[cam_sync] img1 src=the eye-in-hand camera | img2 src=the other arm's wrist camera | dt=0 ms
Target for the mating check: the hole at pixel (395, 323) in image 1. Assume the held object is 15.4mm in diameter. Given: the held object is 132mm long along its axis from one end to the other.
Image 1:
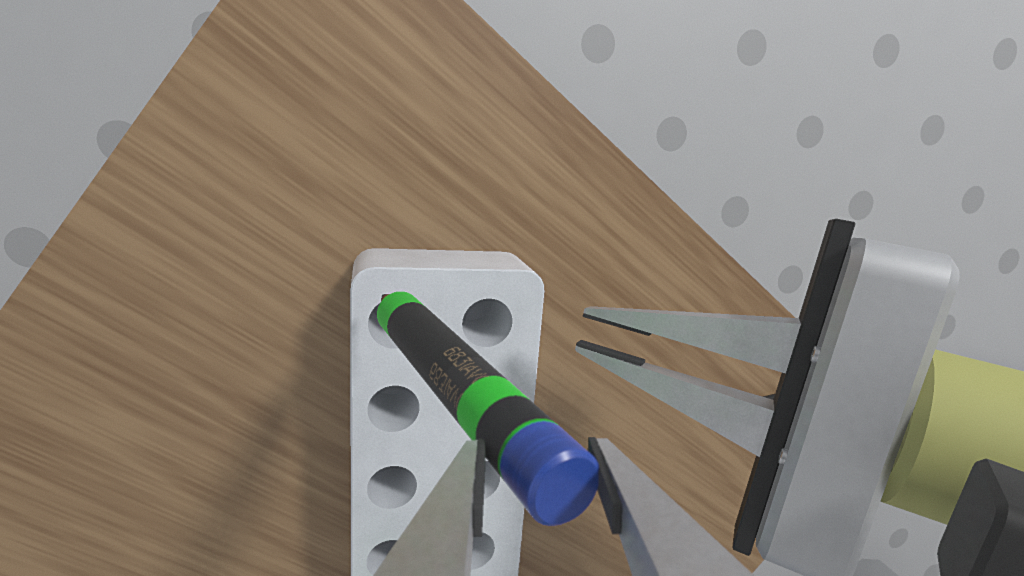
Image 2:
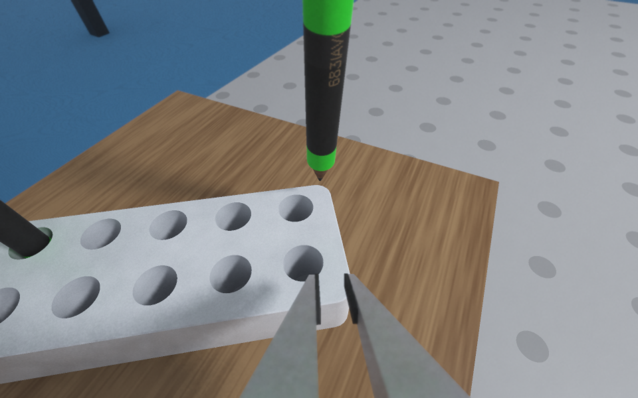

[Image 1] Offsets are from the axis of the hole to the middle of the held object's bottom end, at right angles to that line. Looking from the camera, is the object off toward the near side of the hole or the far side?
Near side

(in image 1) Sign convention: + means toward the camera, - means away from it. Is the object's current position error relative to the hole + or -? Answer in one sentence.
The error is +.

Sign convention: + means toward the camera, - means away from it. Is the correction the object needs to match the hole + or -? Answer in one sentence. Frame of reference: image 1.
The correction is -.

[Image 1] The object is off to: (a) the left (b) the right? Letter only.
a

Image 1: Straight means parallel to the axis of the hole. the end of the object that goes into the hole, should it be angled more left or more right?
right

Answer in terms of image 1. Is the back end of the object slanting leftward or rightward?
It slants rightward.

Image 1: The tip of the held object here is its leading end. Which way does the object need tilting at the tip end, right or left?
Right
